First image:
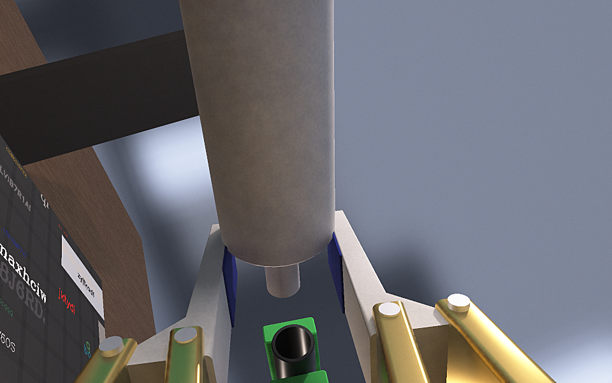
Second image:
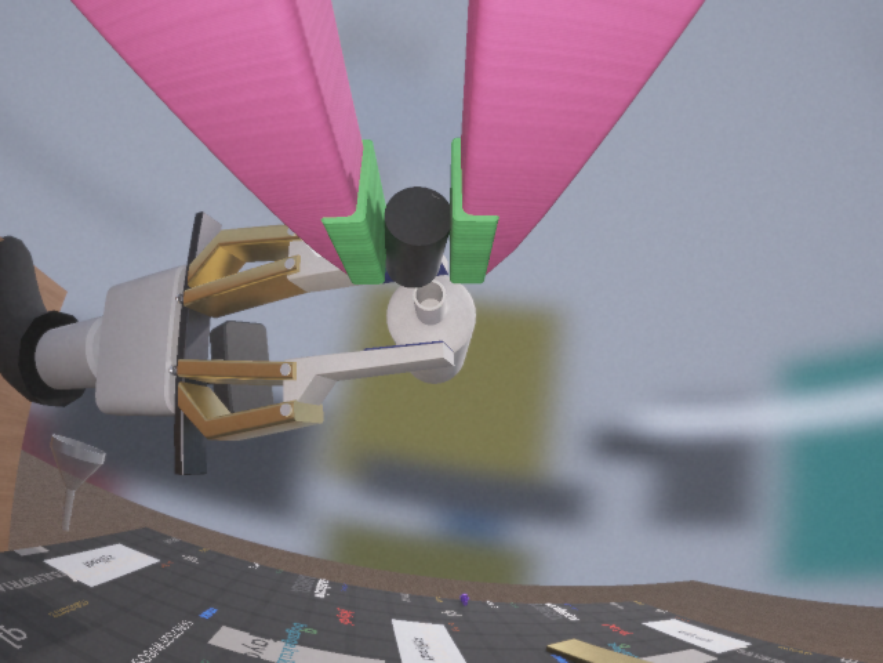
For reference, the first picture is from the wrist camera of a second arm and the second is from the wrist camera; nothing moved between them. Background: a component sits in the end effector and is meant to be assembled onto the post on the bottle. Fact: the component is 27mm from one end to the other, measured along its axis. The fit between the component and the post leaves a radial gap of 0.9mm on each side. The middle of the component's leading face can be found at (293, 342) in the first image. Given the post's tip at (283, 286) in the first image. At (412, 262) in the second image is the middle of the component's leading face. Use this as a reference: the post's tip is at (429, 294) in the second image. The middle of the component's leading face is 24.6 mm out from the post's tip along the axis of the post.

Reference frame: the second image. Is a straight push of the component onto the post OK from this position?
No. Swing the component's rear end 6° to the left, pivoting on its leading end. Move the component 4 mm to the right and 2 mm toward the viewer. Then guide it straight on.
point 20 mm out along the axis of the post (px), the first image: (287, 325)
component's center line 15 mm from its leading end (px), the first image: (295, 364)
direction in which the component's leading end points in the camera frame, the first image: [-0.04, -0.76, -0.65]
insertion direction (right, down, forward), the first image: [-0.04, -0.83, -0.56]
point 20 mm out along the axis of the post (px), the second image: (427, 272)
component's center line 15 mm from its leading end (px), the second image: (415, 239)
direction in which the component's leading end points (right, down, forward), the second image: [-0.11, 0.25, 0.96]
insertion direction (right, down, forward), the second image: [0.00, 0.23, 0.97]
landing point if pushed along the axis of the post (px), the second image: (417, 290)
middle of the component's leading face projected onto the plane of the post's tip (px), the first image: (288, 294)
